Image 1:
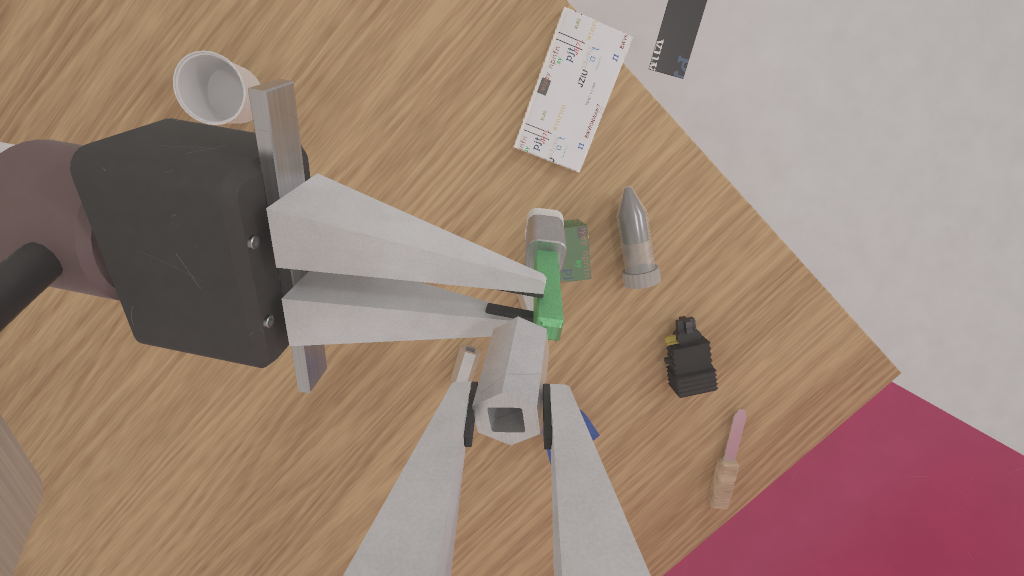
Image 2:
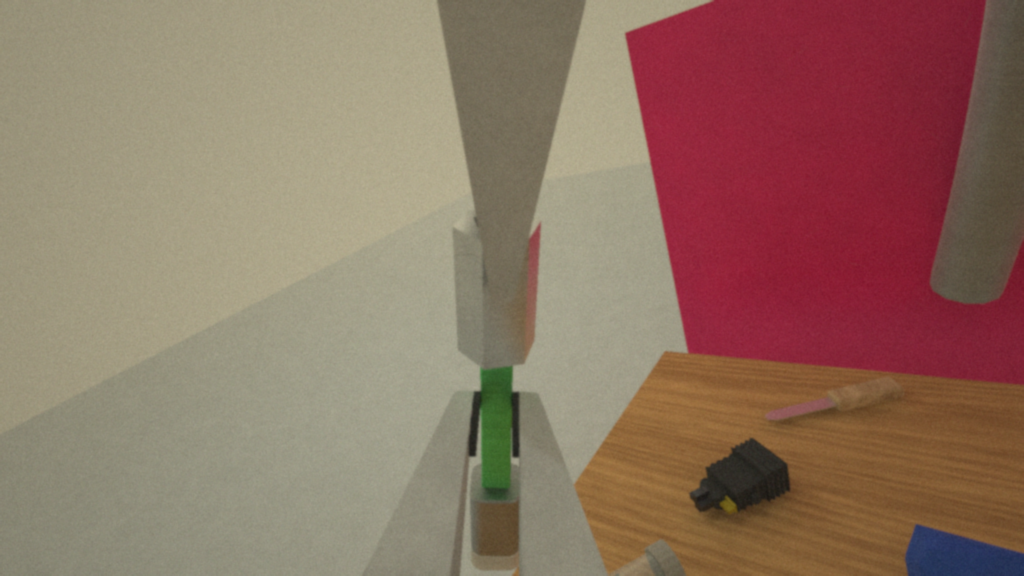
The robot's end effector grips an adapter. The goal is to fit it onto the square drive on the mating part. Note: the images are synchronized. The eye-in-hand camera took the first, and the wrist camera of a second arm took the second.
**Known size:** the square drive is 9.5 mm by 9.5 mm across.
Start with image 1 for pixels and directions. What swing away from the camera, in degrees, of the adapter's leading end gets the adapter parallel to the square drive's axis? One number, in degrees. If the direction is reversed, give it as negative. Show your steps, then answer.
Leading end at (521,340)
30 mm back along its center line: (509,405)
If it were straight, that would be at (519,406)
The difference has a component of 0.8 px closer to the camera
At about 2.43 px/mm, that's 0.8 / 2.43 = 0.3 mm
Its tail end leans asin(0.3 / 30) = 1° that way, so its leading end points farther from the camera
Final answer: -1
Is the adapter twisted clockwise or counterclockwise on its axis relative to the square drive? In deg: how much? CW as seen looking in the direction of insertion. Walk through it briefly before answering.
Across its leading end, its midline runs from (495,341) to (548,340)
Matched to the square drive, that would run from (495,336) to (547,345)
So it's rolled about 14° counterclockwise
Final answer: 14° counterclockwise
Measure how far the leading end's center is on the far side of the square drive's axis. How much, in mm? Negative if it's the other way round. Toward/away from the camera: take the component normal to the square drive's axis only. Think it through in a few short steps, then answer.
Image 1: leading end at (521,340), square drive at (548,332)
Image 2: leading end at (496,346), square drive at (497,346)
Let g be the gap along the axis, d the offset away from image 1's camera, and s the offset to the right in image 1
s ≈ -9.5 mm
In image 1 it looks 2.4 mm out along the axis: 0.62 g + 0.78 d + 0.03 s = 2.4
In image 2 it looks 0.0 mm out along the axis: 0.85 g + 0.06 d + 0.53 s = 0.0
Solving: g = 6.0 mm, d = -1.3 mm
Final answer: -1.3
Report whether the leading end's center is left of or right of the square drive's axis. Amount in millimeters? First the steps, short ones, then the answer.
Leading end at (521,340), square drive at (548,332)
Gap along the axis ≈ 6.0 mm
Pushed straight on, it lands at (521,330)
Its miss has a component of 26.9 px left
Scale that way ≈ 2.84 px/mm
Offset = 26.9 / 2.84 = 9.5 mm
Final answer: 9.5 mm left
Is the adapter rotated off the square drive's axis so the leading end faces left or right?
right
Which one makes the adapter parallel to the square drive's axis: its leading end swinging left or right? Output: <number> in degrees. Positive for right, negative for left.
-6
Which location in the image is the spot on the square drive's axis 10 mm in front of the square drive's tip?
(549,351)
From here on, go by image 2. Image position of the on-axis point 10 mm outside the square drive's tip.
(497,316)
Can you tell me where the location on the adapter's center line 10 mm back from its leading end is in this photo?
(497,315)
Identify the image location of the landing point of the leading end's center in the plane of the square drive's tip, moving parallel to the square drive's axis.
(496,364)
